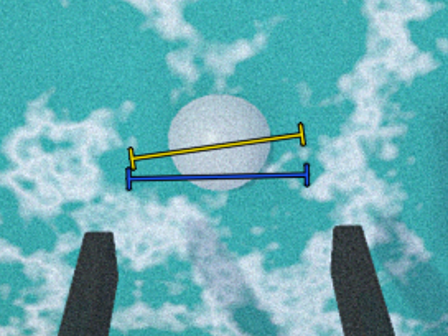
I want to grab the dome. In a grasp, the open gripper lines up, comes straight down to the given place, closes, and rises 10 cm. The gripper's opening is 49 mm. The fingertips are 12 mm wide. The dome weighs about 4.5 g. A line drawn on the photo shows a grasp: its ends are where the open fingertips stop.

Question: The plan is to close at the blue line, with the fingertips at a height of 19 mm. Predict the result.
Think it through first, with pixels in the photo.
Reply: Open fingertips: [128, 179] and [306, 174]
Way in: clear.
Between the pads: nothing. They close 4 mm short of it.
Answer: The fingers miss it, and close on air.
